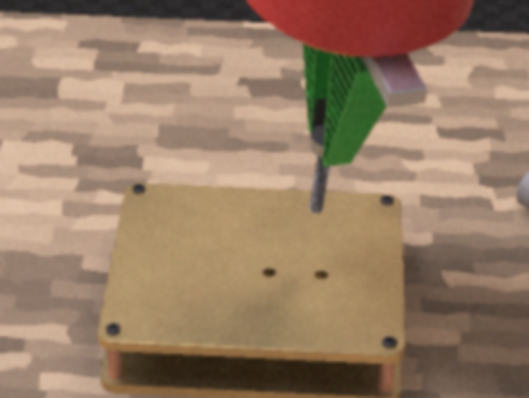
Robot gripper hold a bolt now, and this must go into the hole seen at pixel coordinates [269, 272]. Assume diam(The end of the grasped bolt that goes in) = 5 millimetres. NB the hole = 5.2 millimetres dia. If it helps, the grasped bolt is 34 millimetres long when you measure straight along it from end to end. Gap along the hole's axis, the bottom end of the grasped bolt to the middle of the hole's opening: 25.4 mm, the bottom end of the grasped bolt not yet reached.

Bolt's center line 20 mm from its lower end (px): [322, 166]
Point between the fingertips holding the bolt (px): [329, 146]
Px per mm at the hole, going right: 2.8
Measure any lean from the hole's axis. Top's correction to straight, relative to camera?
6° away from the camera.
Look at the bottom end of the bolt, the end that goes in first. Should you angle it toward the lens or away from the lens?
toward
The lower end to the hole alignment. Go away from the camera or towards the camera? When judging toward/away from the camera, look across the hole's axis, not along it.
Towards
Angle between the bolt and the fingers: 0°
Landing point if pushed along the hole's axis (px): [312, 266]
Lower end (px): [315, 209]
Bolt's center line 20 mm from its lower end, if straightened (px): [318, 162]
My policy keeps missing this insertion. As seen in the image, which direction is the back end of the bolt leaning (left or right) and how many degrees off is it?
Right, 4 degrees
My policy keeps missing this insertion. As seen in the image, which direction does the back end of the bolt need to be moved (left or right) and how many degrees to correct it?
Left, 4 degrees
